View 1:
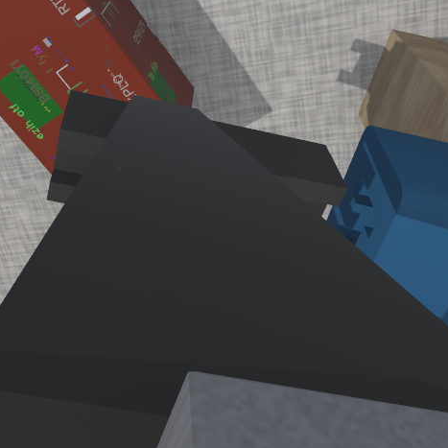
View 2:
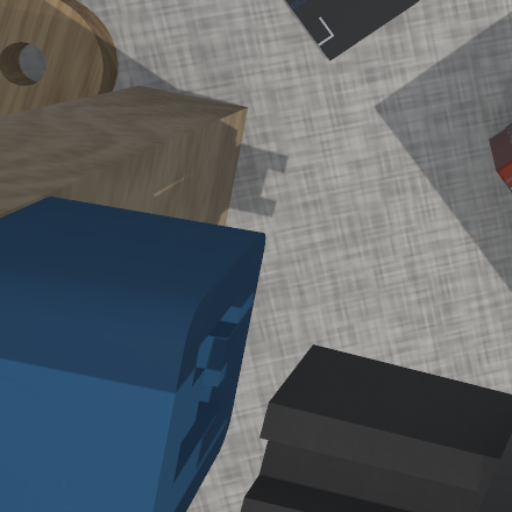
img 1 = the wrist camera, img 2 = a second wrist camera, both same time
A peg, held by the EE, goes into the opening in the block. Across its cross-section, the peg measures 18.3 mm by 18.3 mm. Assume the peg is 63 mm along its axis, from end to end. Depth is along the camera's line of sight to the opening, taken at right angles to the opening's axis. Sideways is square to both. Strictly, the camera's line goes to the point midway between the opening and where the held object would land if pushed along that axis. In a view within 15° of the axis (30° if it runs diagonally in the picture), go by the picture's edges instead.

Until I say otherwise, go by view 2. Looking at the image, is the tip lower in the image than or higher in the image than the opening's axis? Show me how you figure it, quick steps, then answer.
Tip at [277, 430], opening at [211, 378]
Gap along the axis ≈ 10.3 mm
Pushed straight in, it lands at [203, 420]
Its miss has a component of 44.1 px toward the bottom of the picture
Scale that way ≈ 7.97 px/mm
Offset = 44.1 / 7.97 = 5.5 mm
Answer: Lower
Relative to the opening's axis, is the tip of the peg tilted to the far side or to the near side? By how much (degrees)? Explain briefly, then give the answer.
If it were straight, the peg would be seen about 84° from end-on
It's seen about 79° from end-on
Its tail end leans 84 - 79 = 5° to the near side, so its tip points to the far side
Answer: Far side, 5 degrees
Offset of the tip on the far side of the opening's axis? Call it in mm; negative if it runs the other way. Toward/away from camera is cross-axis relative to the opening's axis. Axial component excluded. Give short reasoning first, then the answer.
View 2: tip at [277, 430], opening at [211, 378]
View 1: tip at [321, 197], opening at [354, 226]
Let g be the gap along the axis, d the offset away from view 2's camera, and s the offset downward in view 2
s ≈ 5.5 mm
In view 2 it looks 10.7 mm out along the axis: 0.98 g + 0.2 d = 10.7
In view 1 it looks -5.1 mm across the axis (down is positive): -0.9 d - 0.44 s = -5.1
Solving: g = 10.3 mm, d = 3.0 mm
Answer: 3.0
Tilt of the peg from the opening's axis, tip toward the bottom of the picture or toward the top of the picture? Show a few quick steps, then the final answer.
Tip at [277, 430]
30 mm back along its center line: [478, 479]
If it were straight, that would be at [481, 456]
The difference has a component of 22.7 px toward the bottom of the picture
At about 7.64 px/mm, that's 22.7 / 7.64 = 3.0 mm
Its tail end leans asin(3.0 / 30) = 6° that way, so its tip points toward the top of the picture
Answer: Up
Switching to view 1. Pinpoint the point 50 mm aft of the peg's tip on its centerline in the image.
[113, 154]
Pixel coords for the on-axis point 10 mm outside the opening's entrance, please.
[313, 217]
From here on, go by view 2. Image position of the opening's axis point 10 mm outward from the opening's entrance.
[284, 388]
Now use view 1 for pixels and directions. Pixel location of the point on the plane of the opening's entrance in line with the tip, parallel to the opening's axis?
[363, 206]
